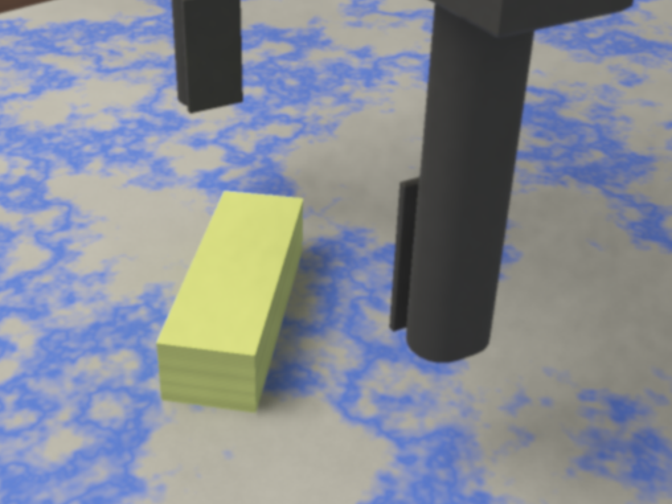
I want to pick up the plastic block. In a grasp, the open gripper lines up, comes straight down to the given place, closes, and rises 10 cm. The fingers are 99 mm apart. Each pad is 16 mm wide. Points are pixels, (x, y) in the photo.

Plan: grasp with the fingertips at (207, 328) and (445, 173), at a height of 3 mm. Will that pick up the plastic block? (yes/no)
no
